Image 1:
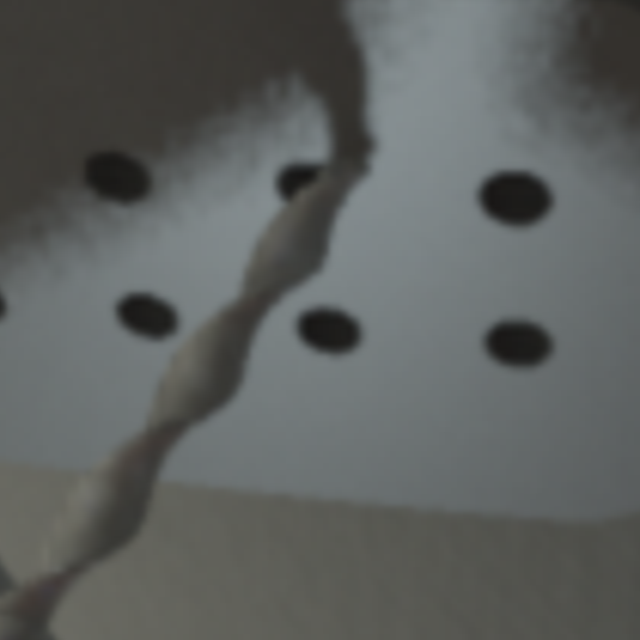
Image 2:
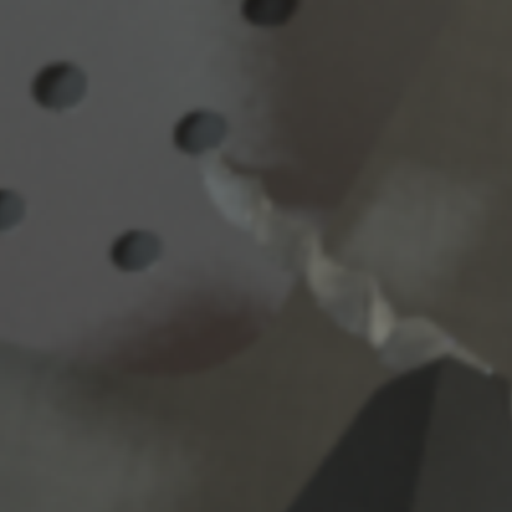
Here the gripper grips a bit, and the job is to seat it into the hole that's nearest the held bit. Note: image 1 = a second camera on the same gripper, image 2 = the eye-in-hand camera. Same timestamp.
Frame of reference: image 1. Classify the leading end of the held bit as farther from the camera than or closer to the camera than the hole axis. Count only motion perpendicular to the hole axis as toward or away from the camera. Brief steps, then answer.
Image 1: leading end at [346, 171], hole at [311, 189]
Image 2: leading end at [212, 169], hole at [200, 133]
Let g be the gap along the axis, d the offset away from image 1's camera, and s the offset to the right in image 1
s ≈ 1.7 mm
In image 1 it looks -1.5 mm out along the axis: 0.7 g + 0.71 d - 0.01 s = -1.5
In image 2 it looks 2.9 mm out along the axis: 0.57 g - 0.73 d + 0.39 s = 2.9
Solving: g = 0.6 mm, d = -2.6 mm
=> Closer
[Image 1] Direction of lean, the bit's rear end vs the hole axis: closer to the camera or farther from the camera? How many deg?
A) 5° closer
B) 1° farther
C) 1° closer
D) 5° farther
D
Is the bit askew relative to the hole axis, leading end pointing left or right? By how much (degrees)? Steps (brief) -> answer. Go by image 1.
Leading end at [346, 171]
30 mm back along its center line: [60, 571]
If it were straight, that would be at [216, 612]
The difference has a component of 163.0 px left
At about 21.36 px/mm, that's 163.0 / 21.36 = 7.6 mm
Its rear end leans asin(7.6 / 30) = 15° that way, so its leading end points right
=> Right, 15°
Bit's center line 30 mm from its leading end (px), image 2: [378, 319]
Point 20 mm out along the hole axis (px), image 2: [268, 289]
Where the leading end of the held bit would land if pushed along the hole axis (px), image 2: [211, 165]
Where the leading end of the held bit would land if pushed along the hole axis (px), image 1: [348, 164]
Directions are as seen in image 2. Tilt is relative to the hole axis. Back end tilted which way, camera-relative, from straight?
Toward the camera.
